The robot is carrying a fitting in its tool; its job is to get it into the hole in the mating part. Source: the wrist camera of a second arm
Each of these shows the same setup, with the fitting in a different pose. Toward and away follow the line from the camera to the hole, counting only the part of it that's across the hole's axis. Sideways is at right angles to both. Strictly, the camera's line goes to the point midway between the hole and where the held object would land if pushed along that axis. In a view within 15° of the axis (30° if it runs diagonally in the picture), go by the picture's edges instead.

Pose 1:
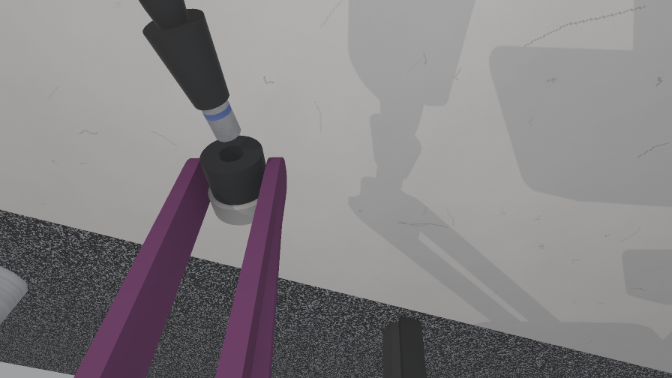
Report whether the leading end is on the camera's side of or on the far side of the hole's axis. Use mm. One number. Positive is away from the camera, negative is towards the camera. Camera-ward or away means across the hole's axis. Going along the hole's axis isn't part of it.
1.8
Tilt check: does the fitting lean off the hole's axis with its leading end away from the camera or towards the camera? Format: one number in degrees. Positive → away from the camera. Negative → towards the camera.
2
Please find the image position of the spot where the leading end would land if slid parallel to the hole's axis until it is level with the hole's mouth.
(233, 149)
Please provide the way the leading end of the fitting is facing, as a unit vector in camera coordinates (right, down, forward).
[0.15, 0.65, 0.75]
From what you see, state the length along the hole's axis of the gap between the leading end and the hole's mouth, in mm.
6.6 mm

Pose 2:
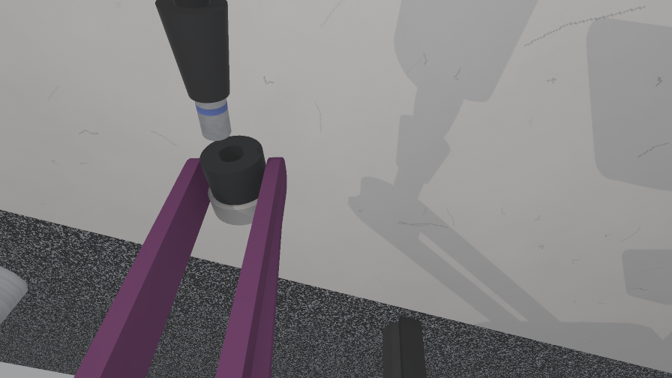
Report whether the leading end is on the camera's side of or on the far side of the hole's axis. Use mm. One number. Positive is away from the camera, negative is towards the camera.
-4.7
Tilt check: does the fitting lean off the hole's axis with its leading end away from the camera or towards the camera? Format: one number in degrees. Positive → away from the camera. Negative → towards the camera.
3
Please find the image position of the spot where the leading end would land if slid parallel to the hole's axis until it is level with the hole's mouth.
(226, 163)
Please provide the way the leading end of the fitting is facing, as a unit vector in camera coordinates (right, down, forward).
[-0.09, 0.71, 0.70]
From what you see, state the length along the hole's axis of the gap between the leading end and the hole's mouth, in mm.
11.9 mm

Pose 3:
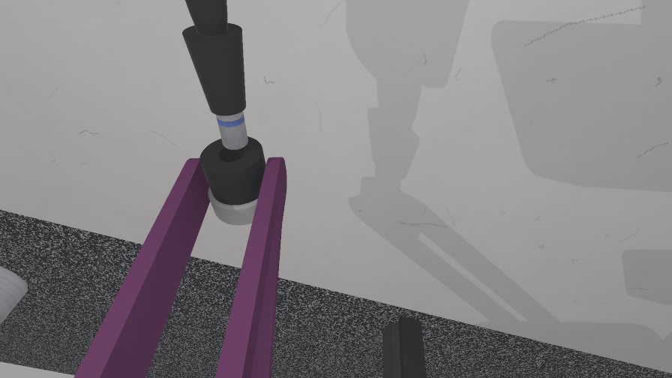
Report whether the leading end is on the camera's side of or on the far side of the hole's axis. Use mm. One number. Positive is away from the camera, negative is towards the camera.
2.4
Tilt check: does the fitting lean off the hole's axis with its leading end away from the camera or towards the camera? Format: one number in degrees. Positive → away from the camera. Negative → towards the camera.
-1
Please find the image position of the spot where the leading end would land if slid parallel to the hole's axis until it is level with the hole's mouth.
(237, 147)
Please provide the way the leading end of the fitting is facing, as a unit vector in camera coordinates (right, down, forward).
[-0.02, 0.75, 0.67]
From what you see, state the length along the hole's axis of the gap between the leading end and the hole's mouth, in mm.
2.1 mm

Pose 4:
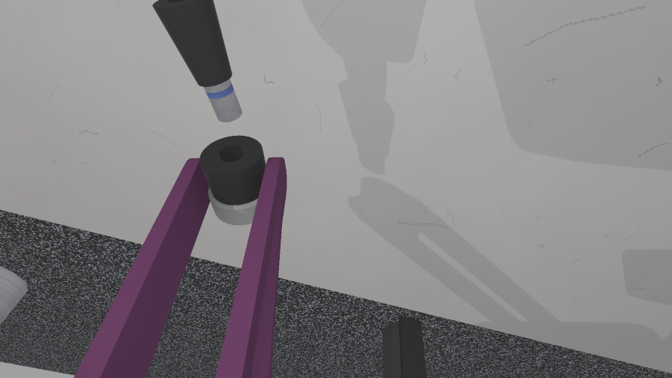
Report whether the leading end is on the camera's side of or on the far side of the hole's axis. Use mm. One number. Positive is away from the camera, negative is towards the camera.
8.0
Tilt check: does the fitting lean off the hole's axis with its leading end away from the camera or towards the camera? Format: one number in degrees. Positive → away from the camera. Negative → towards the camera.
-3
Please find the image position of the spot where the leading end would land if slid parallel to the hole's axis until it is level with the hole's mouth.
(236, 138)
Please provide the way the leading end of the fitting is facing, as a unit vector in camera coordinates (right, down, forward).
[0.14, 0.72, 0.68]
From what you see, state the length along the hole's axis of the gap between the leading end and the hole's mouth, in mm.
9.2 mm

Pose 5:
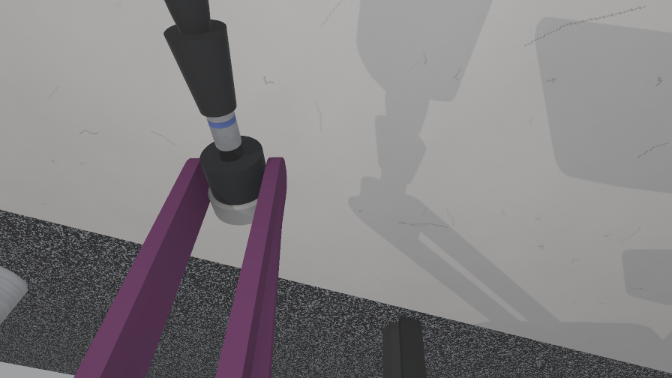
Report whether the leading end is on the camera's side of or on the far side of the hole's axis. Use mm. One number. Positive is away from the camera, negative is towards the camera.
0.1
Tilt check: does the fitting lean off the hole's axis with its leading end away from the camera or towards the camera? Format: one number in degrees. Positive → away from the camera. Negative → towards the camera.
0
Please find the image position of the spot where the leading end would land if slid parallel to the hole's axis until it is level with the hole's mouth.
(231, 153)
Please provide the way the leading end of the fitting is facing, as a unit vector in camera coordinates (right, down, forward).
[0.02, 0.72, 0.70]
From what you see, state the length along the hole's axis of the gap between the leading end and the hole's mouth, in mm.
3.9 mm

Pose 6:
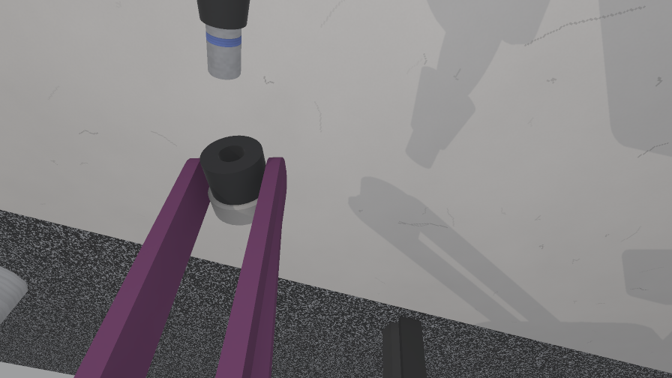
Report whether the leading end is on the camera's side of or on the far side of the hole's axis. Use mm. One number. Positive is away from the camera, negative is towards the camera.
-5.1
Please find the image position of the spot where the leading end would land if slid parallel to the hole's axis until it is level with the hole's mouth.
(247, 159)
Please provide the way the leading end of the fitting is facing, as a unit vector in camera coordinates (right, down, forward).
[-0.20, 0.71, 0.67]
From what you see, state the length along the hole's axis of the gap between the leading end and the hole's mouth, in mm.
29.7 mm

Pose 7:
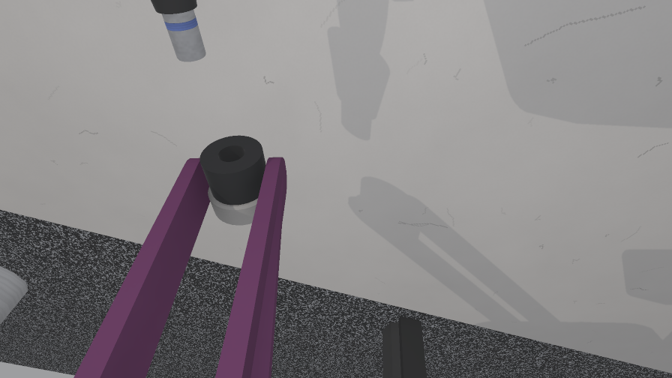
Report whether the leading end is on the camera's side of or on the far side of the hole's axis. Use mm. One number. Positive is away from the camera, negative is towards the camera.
12.4
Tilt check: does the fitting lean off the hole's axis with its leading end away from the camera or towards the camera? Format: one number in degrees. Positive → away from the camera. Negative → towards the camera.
0
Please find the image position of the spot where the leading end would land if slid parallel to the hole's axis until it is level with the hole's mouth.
(217, 135)
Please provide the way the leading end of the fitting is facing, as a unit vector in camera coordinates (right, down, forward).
[0.02, 0.72, 0.70]
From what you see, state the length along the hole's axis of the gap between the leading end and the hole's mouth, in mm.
28.7 mm

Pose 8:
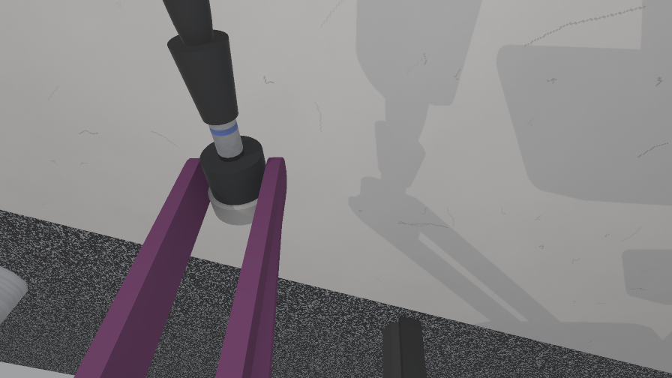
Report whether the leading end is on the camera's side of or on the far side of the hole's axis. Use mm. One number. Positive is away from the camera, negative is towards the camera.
0.0
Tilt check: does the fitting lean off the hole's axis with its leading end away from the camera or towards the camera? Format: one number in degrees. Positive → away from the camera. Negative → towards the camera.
0
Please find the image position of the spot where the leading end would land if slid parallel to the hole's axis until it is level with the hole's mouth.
(231, 153)
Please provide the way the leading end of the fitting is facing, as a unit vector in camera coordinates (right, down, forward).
[0.02, 0.72, 0.70]
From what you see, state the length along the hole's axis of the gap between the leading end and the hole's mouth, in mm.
1.4 mm
